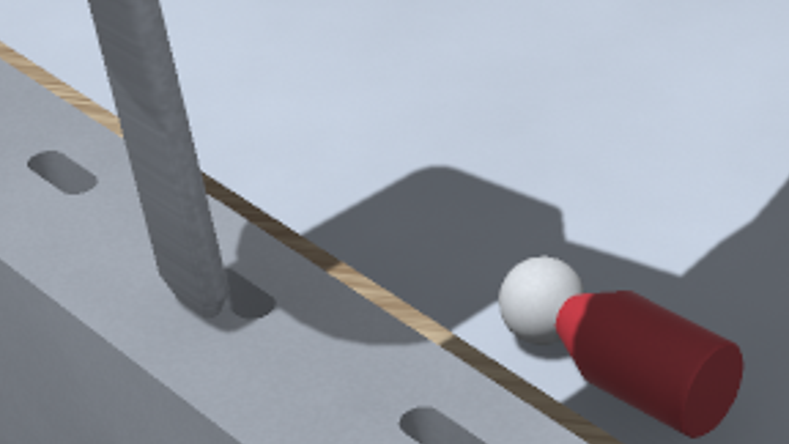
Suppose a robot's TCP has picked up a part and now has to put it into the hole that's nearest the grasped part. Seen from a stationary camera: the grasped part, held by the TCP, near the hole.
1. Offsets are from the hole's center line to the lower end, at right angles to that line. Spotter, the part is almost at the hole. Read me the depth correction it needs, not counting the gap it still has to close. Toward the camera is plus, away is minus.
-3.3 mm
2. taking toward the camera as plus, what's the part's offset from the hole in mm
+3.3 mm
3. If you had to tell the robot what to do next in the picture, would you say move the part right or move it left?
I'd say move it right.
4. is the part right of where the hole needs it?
no
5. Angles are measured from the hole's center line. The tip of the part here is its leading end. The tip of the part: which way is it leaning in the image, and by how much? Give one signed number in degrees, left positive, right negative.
-5°
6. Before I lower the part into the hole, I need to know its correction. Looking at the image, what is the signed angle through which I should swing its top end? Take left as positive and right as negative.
-5°
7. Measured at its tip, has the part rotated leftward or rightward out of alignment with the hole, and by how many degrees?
Rightward, 5°
